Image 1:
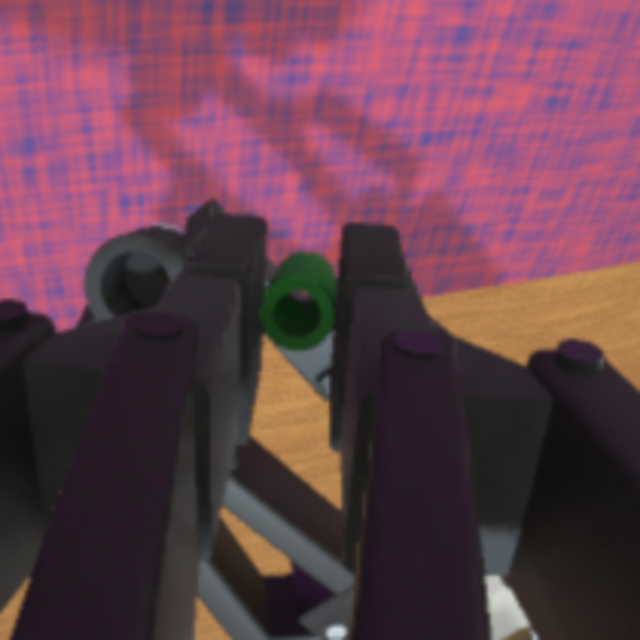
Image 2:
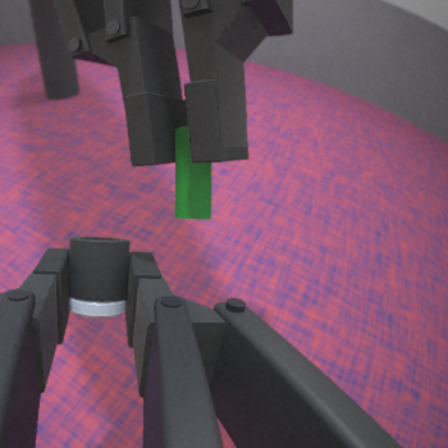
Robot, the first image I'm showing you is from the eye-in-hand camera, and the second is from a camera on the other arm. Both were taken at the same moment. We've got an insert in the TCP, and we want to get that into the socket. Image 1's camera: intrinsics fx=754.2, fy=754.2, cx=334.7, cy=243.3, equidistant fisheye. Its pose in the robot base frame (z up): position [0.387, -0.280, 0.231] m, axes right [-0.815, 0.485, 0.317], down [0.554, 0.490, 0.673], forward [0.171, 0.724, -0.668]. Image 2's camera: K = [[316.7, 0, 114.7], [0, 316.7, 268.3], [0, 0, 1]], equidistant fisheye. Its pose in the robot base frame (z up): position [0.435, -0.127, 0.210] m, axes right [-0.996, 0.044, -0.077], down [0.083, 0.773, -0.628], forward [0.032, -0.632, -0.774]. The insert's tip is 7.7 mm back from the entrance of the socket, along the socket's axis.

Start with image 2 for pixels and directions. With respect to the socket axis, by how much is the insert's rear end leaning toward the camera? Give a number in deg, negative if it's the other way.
1
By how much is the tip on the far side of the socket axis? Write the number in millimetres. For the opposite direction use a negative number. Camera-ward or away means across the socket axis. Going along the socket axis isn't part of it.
-14
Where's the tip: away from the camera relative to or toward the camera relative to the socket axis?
Toward
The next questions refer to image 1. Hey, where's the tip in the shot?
(305, 281)
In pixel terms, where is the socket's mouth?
(135, 288)
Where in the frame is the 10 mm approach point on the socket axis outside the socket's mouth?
(120, 297)
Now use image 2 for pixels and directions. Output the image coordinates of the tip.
(192, 218)
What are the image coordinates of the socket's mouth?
(100, 238)
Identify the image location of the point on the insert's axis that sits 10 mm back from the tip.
(193, 183)
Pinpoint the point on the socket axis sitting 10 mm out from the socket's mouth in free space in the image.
(101, 207)
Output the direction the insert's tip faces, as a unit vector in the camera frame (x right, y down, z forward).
[-0.01, 0.99, 0.16]
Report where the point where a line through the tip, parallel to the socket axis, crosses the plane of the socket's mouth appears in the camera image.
(191, 246)
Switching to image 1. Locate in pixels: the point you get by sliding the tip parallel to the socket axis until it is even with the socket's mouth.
(306, 275)
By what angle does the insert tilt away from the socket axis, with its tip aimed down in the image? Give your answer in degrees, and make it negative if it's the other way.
-2
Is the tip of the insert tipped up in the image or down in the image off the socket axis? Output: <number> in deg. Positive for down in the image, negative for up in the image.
-2
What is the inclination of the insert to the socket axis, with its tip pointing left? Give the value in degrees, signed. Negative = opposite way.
-1
